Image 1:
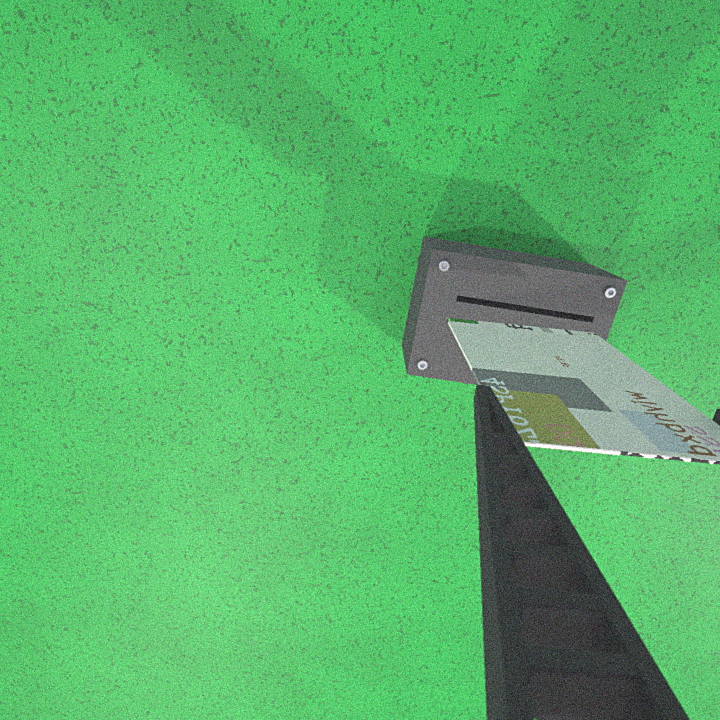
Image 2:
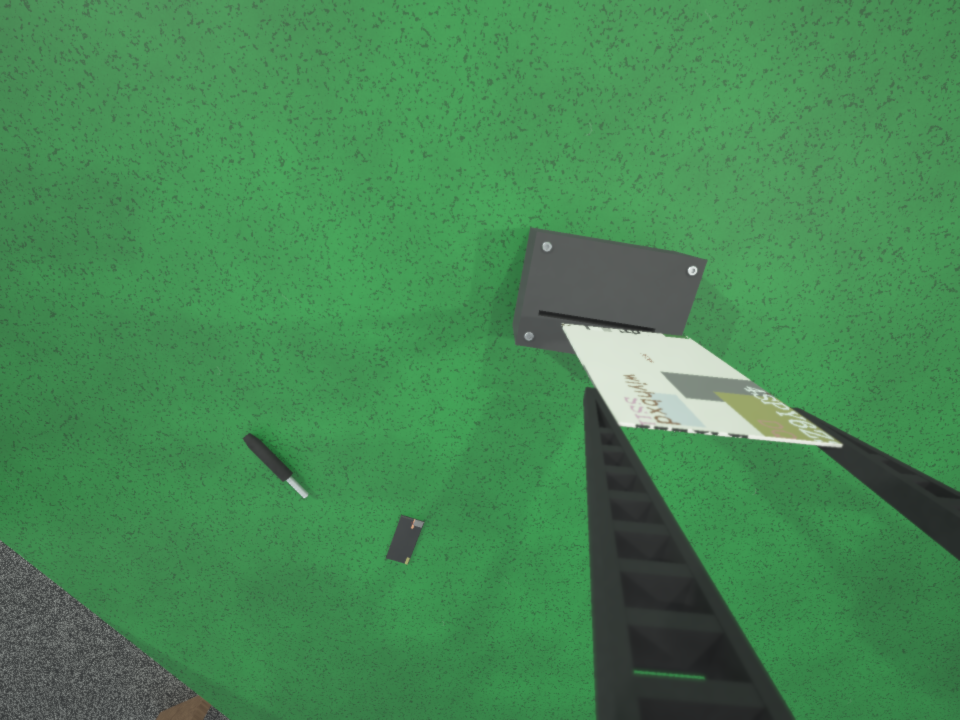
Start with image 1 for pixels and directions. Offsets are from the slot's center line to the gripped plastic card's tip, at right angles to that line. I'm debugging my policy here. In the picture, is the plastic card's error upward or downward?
Downward
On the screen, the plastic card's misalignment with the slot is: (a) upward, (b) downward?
(b) downward
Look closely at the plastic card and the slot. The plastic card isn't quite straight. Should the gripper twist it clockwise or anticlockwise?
clockwise
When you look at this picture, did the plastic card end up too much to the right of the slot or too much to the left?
left
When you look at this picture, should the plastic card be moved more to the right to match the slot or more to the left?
right
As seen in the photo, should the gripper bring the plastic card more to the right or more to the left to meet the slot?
It should bring it more to the right.
